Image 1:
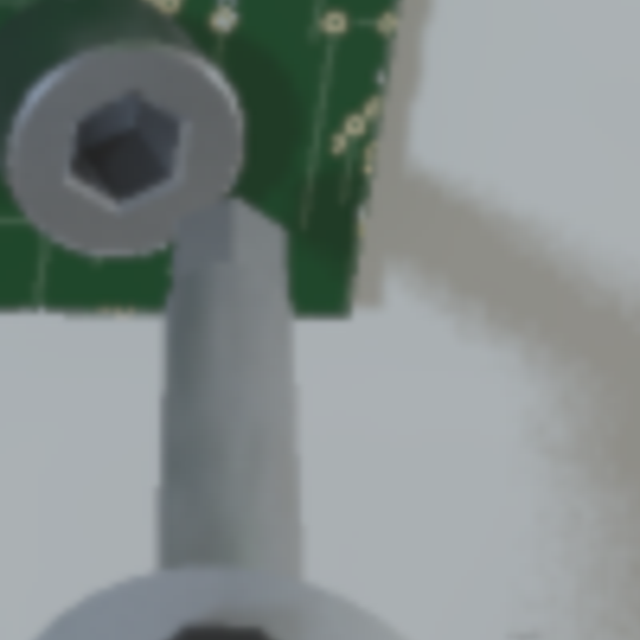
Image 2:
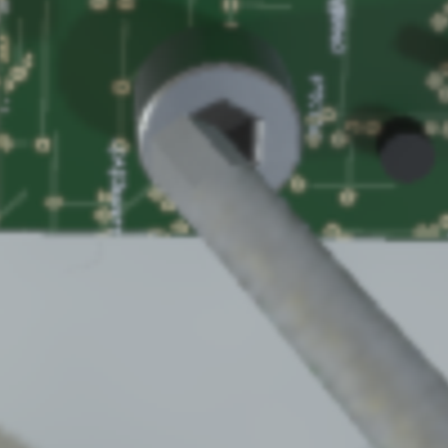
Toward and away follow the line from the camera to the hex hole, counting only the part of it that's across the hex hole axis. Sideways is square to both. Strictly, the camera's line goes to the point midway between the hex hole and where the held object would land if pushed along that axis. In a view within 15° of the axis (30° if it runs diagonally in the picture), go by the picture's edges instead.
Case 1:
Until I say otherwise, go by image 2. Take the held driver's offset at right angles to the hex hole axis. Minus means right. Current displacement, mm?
3.4 mm
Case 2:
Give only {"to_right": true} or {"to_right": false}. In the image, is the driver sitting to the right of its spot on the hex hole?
{"to_right": false}
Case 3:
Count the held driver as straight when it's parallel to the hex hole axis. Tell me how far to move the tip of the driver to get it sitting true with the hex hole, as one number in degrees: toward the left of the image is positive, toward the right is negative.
-17.7°
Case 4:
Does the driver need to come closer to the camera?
No.
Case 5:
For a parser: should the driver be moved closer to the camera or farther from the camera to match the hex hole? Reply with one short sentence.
It should be moved farther from the camera.
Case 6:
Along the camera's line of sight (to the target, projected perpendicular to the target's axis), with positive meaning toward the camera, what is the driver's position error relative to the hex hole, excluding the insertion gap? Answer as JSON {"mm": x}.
{"mm": 3.4}
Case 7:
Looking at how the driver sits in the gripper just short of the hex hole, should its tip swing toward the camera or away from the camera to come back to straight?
Its tip should swing 4.9° away from the camera.
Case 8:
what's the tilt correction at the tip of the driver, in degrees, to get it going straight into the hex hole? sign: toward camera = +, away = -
-4.9°
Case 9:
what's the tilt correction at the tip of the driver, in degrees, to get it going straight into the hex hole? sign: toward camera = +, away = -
-4.9°
